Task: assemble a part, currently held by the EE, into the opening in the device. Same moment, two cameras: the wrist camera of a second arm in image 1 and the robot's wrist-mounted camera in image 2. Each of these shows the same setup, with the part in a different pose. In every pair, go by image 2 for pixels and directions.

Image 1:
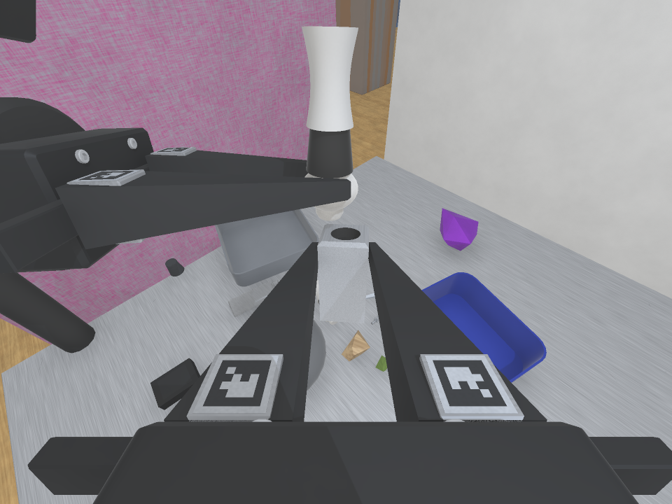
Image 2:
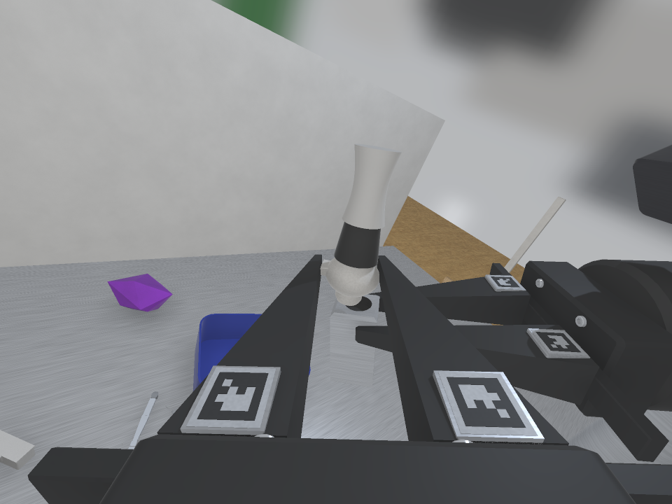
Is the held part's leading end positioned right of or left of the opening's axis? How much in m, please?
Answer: 0.0058 m left
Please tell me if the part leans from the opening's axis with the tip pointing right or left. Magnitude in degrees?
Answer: 8.4° left
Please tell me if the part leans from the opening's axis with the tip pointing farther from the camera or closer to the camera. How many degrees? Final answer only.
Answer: 0.9° closer
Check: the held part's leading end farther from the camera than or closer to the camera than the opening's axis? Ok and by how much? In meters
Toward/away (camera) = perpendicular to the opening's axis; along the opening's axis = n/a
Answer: 0.0081 m closer
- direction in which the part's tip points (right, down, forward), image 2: [-0.15, 0.90, 0.41]

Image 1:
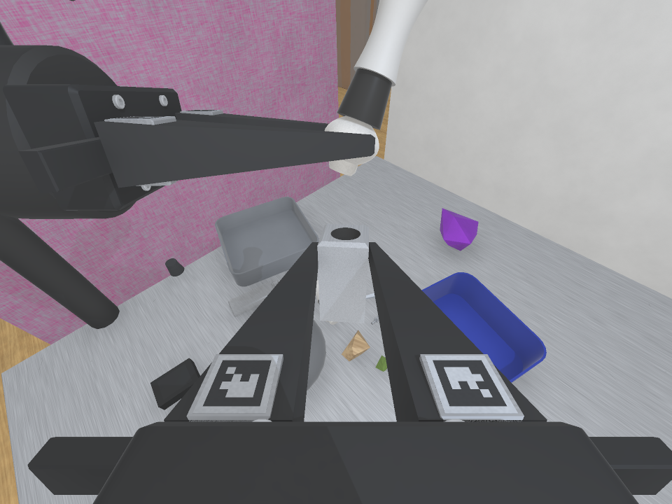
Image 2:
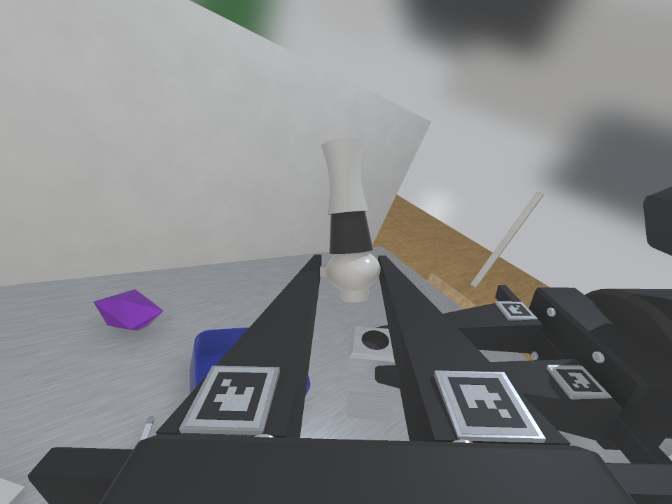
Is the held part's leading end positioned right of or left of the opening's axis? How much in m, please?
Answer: 0.0116 m left
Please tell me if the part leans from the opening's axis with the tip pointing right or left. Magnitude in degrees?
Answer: 7.8° right
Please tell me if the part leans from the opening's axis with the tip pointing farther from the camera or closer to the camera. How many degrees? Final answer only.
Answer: 19.5° closer
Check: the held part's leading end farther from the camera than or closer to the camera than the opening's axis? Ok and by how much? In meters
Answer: 0.0037 m closer
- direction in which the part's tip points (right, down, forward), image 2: [0.09, 0.99, 0.09]
